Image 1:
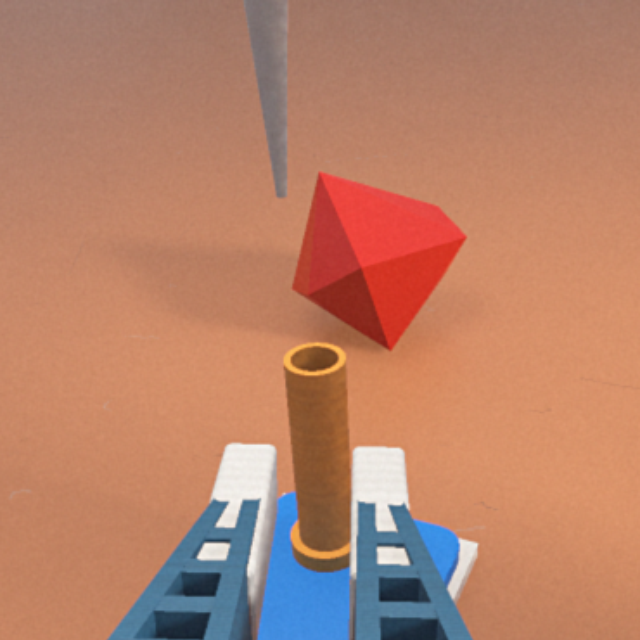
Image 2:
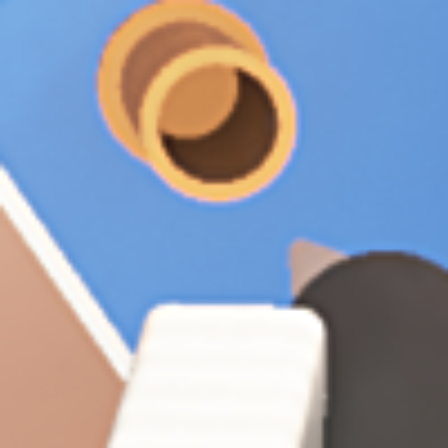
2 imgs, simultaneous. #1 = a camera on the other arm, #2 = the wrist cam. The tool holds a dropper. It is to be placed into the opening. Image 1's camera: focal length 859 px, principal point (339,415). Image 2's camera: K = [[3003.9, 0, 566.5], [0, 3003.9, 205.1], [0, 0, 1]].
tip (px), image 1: (281,196)
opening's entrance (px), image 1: (314,358)
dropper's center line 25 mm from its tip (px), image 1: (268,36)
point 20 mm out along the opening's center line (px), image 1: (308,265)
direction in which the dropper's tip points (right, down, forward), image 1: [0.04, 0.82, 0.57]
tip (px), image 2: (301,252)
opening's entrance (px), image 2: (218,124)
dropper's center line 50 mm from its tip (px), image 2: (392,368)
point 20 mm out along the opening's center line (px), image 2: (237,145)
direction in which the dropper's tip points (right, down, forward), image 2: [-0.18, -0.11, 0.98]
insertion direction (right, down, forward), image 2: [-0.18, -0.11, 0.98]
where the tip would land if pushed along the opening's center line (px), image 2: (259,198)
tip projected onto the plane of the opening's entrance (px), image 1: (296,375)

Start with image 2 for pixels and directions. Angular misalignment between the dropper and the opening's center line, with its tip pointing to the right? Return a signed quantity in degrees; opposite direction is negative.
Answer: 0

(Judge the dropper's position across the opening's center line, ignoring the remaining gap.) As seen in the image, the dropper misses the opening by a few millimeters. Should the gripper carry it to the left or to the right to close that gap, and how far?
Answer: To the left, 3.2 mm

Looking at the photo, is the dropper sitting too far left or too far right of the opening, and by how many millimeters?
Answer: Too far right, 3.2 mm

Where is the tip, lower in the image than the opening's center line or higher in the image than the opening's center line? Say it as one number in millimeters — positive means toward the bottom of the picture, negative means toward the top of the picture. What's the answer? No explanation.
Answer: 6.0

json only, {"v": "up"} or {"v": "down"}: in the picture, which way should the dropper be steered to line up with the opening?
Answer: {"v": "up"}
